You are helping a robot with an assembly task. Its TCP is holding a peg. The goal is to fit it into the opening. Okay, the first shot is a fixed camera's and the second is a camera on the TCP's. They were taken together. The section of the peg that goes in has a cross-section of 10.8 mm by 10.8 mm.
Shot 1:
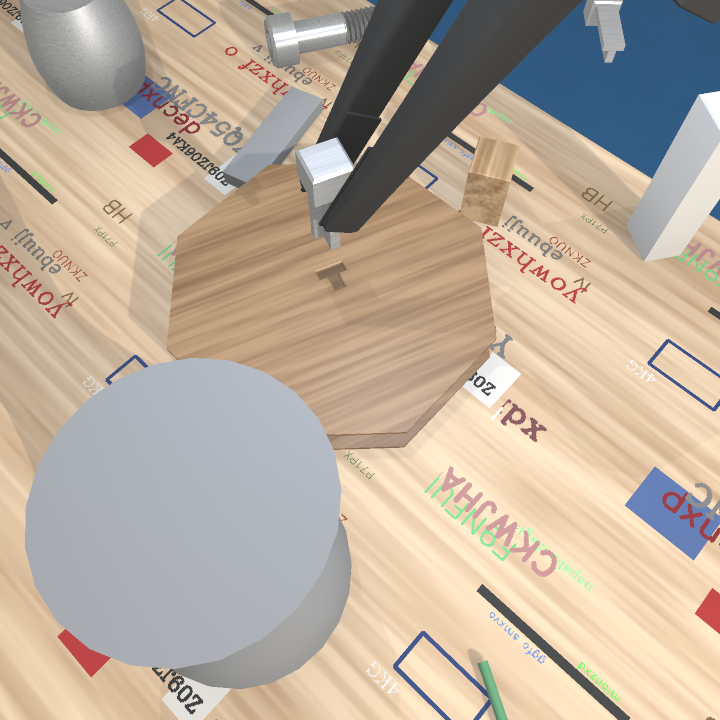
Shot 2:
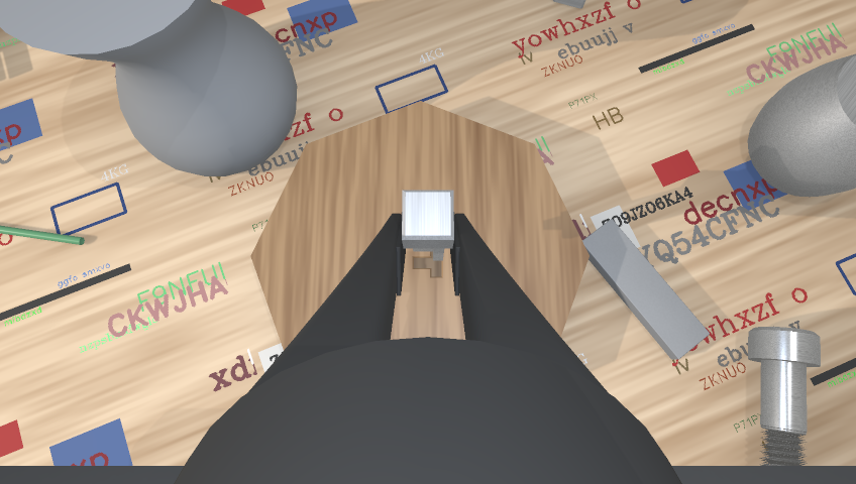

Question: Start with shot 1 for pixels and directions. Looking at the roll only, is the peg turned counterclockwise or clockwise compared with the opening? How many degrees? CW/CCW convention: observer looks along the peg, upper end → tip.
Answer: 0°
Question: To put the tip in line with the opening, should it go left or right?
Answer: Right
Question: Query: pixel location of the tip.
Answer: (330,237)
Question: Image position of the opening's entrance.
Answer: (334,276)
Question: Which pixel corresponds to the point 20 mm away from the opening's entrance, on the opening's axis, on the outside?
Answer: (332,248)
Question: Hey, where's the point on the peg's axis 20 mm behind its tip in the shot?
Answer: (327,203)
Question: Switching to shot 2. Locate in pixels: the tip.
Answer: (428,246)
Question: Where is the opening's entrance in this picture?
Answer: (427,262)
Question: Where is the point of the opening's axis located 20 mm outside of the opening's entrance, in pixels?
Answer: (427,252)
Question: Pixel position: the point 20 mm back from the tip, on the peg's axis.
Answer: (428,232)
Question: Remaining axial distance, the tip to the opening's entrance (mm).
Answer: 27.3 mm
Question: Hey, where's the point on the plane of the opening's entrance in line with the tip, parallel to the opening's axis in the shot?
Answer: (428,260)
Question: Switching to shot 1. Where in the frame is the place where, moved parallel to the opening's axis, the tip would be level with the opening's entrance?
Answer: (332,277)
